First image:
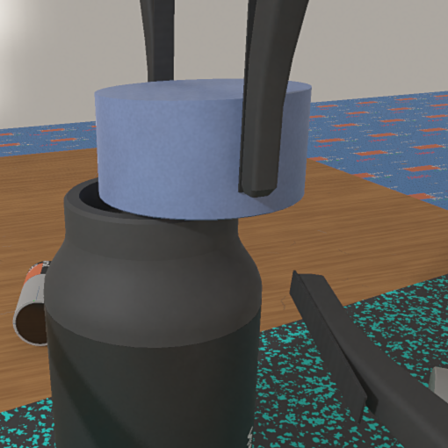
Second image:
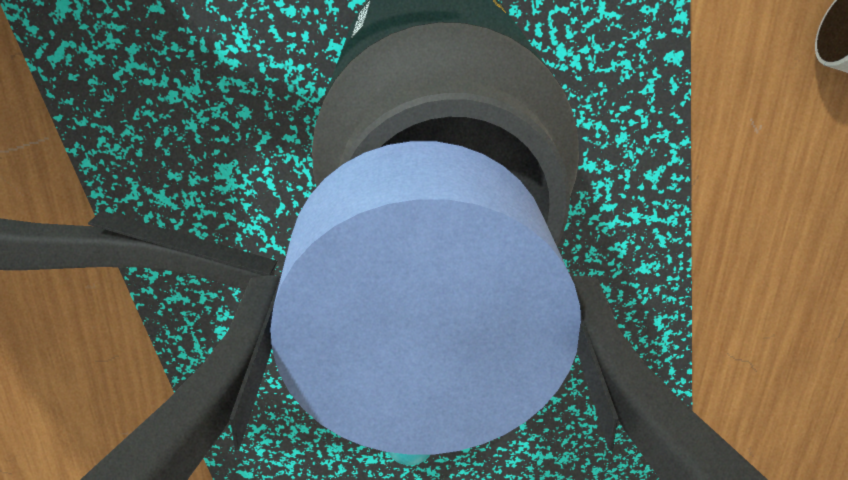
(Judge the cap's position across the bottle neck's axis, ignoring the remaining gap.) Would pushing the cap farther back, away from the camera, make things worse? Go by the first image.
No

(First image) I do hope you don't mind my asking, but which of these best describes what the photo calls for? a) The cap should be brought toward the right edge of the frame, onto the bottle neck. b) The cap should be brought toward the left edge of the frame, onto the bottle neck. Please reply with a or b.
b

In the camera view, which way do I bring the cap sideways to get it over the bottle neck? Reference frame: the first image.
To the left

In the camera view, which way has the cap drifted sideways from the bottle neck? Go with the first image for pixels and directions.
To the right

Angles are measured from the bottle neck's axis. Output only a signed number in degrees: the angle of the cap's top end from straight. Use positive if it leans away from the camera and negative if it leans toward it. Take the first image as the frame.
2

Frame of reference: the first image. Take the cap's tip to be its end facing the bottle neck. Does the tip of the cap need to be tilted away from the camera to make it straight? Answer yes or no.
yes

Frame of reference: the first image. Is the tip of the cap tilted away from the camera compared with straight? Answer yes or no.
no
